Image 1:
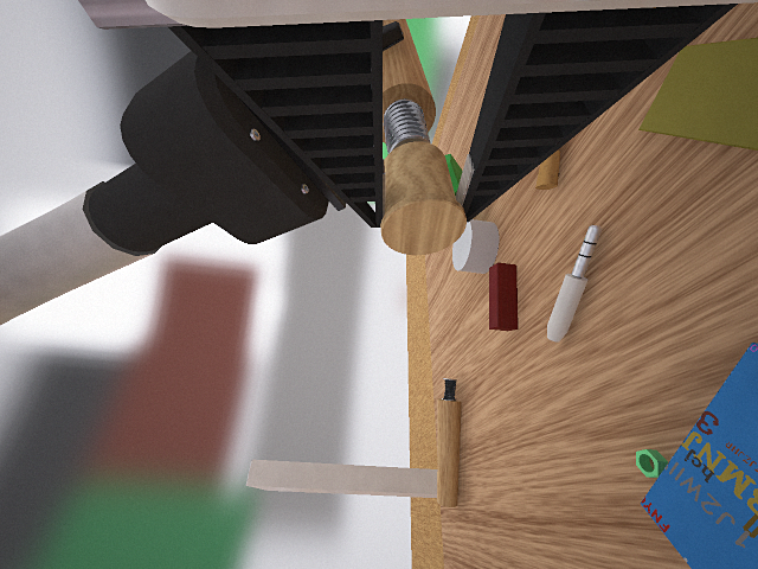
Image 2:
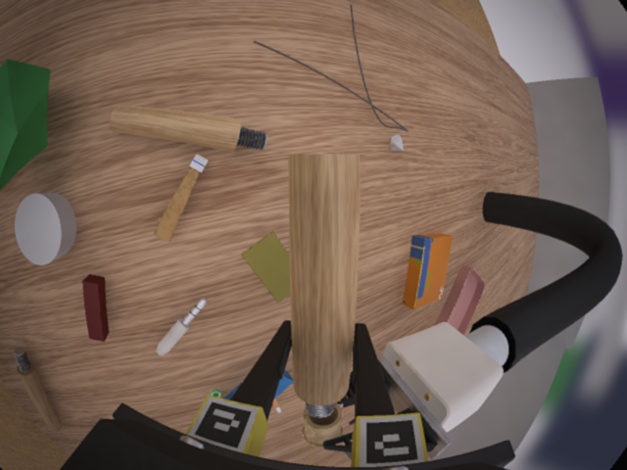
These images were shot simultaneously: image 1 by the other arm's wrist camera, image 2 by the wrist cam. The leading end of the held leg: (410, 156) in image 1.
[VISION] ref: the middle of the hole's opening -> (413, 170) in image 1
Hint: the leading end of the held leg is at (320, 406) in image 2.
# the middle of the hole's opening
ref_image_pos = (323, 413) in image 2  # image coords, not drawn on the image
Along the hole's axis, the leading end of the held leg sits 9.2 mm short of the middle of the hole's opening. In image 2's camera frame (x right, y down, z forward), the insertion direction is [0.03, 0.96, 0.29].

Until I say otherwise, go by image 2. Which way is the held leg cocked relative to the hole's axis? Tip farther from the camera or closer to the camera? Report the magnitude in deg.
Farther, 1.0 deg
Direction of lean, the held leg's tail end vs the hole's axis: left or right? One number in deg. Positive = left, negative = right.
-0.7
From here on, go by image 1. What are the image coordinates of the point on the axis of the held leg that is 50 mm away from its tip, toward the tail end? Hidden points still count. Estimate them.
(395, 79)
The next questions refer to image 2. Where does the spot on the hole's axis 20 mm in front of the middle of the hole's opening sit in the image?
(323, 395)
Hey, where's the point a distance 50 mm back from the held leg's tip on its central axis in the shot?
(322, 344)
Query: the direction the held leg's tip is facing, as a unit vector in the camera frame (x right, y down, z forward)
[0.02, 0.95, 0.31]
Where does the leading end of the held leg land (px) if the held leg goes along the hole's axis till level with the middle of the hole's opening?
(320, 414)
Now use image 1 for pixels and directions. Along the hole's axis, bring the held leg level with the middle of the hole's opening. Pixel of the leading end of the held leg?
(413, 174)
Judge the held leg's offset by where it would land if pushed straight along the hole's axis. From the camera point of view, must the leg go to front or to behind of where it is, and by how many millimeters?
To front, 1.7 mm
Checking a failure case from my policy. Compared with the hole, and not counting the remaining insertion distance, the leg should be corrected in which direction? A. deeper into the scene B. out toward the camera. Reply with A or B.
B
